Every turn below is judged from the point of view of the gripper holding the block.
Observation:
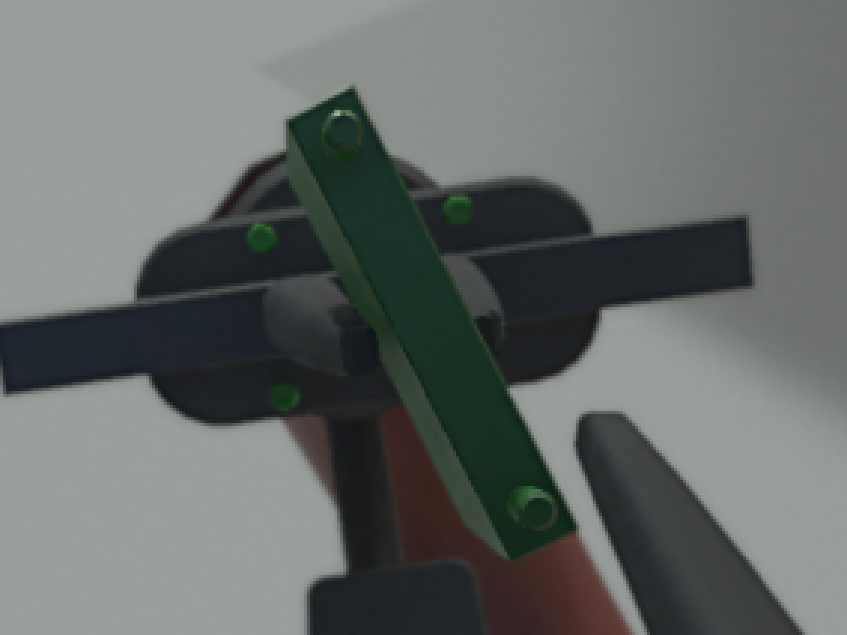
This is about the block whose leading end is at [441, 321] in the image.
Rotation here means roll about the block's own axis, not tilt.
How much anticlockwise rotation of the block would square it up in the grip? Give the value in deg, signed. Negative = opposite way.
19.1
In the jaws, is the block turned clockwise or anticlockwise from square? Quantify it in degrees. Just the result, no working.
19.1° clockwise
